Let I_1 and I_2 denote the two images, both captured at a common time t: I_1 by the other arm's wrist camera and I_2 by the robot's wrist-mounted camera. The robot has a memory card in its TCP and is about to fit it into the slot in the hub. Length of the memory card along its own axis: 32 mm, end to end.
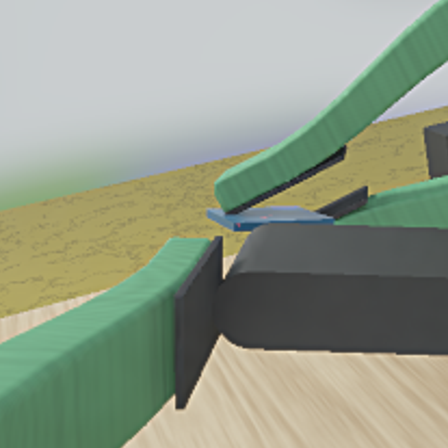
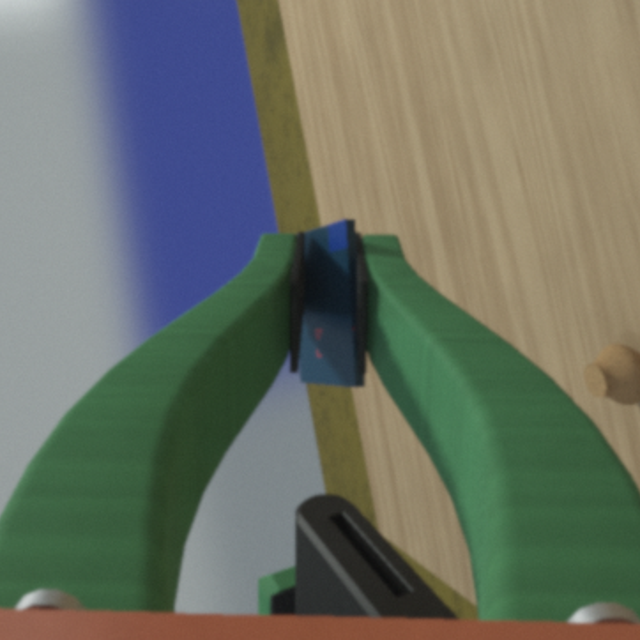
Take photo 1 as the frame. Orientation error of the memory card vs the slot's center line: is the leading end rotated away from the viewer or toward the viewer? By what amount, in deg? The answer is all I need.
13° toward
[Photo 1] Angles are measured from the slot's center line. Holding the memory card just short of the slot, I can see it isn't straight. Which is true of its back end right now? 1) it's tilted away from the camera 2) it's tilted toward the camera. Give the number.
1
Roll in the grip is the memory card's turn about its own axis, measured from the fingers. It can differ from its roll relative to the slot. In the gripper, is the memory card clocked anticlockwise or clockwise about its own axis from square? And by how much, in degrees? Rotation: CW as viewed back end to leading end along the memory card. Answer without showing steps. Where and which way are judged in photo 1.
28° anticlockwise
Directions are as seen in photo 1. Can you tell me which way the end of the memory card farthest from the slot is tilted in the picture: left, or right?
Left
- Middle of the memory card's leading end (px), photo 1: (285, 225)
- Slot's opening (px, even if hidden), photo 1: (348, 260)
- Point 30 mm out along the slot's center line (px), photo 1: (352, 224)
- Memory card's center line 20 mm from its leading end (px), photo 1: (263, 216)
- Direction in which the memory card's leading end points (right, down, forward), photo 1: [0.35, 0.06, -0.93]
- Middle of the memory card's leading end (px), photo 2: (330, 384)
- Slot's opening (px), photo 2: (367, 550)
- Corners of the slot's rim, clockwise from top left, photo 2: (329, 516), (342, 512), (411, 590), (397, 596)
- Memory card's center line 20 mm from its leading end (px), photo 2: (325, 285)
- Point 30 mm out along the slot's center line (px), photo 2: (371, 408)
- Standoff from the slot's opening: 28 mm
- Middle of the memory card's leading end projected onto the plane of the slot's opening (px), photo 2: (329, 506)
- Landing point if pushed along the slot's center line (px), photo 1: (271, 258)
